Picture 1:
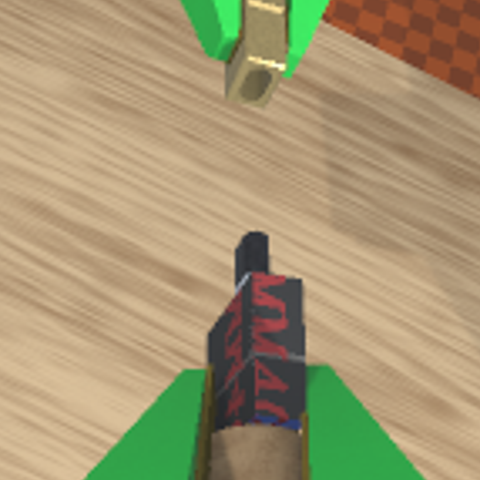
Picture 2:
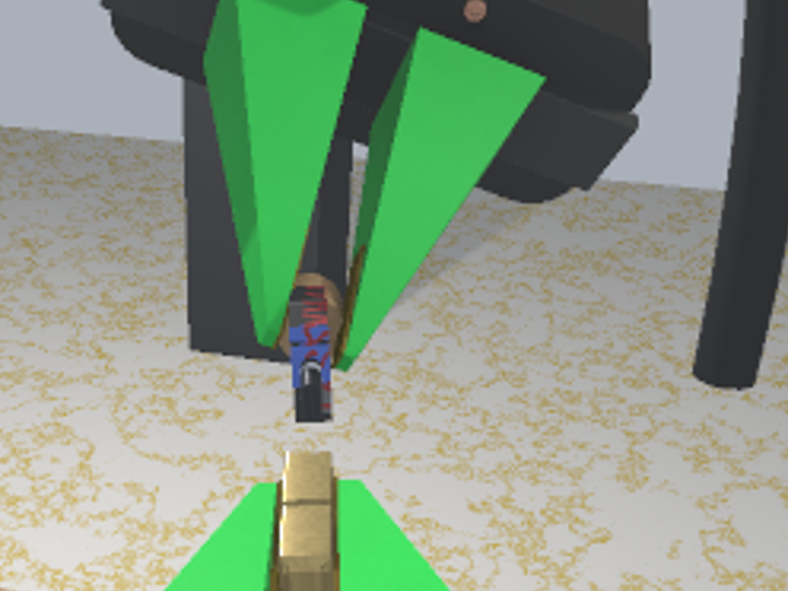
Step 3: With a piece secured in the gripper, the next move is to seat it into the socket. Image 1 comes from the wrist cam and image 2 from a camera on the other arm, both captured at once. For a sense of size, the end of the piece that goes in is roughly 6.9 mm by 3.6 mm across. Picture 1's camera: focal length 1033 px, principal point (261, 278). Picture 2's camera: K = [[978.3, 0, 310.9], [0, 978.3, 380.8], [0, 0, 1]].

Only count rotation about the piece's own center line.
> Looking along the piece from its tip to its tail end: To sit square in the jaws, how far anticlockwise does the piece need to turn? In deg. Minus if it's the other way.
-23
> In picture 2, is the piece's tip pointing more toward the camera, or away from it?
Toward
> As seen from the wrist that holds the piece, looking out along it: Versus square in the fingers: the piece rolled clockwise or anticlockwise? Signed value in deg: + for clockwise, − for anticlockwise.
23
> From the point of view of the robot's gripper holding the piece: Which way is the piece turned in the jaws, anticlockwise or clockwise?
Clockwise
